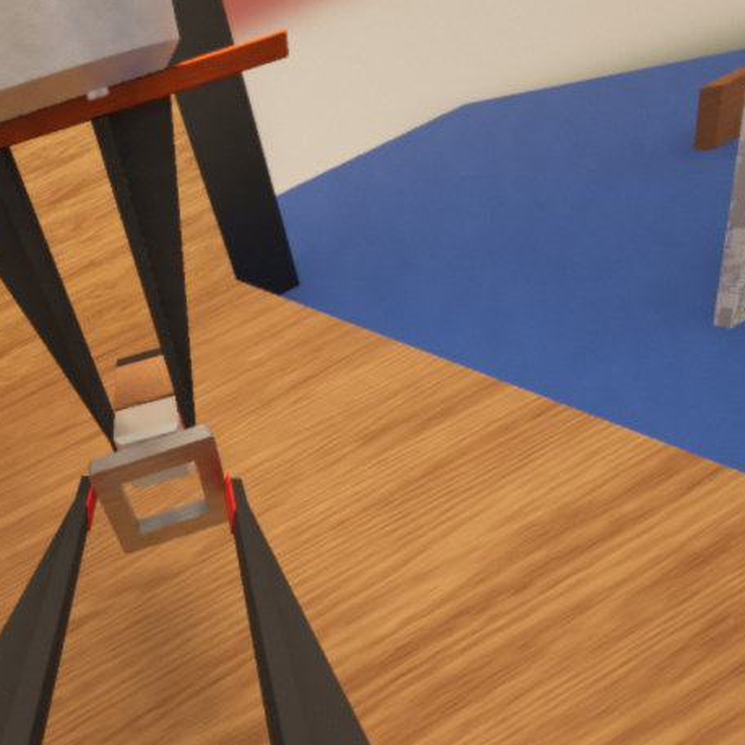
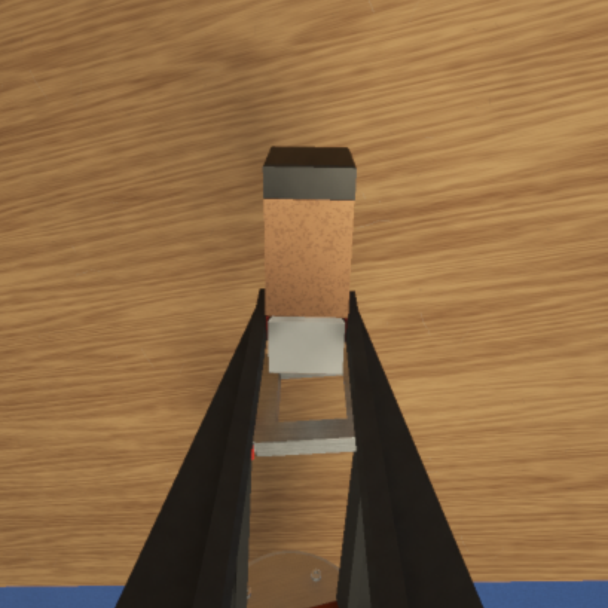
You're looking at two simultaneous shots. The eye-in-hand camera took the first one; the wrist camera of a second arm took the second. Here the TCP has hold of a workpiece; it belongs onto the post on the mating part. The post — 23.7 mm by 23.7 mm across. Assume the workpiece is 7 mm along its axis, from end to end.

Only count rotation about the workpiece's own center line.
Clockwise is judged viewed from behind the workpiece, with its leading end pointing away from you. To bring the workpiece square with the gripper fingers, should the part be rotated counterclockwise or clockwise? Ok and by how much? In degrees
15° clockwise

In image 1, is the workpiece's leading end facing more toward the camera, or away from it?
away

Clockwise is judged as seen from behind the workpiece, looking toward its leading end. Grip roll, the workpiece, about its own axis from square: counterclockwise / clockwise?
counterclockwise
